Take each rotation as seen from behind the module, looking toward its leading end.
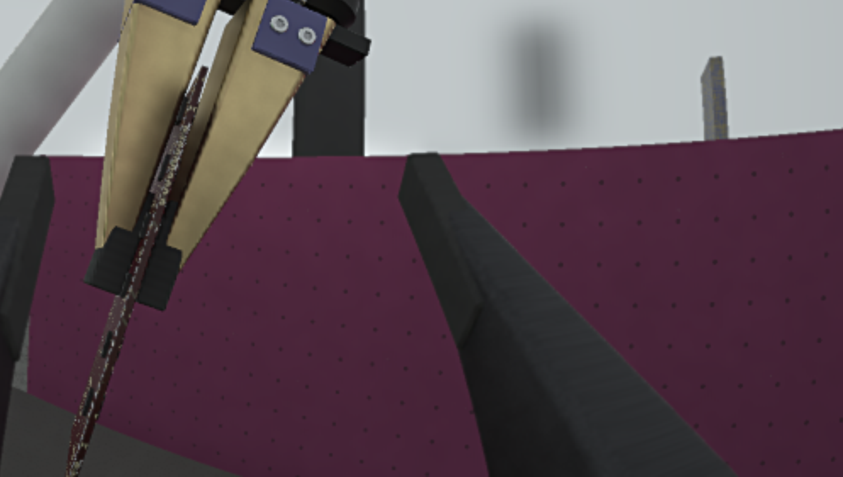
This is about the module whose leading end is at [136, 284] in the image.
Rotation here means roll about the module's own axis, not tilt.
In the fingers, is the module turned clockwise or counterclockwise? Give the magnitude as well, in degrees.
2 degrees clockwise
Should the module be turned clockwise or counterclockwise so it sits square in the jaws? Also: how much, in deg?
2 degrees counterclockwise
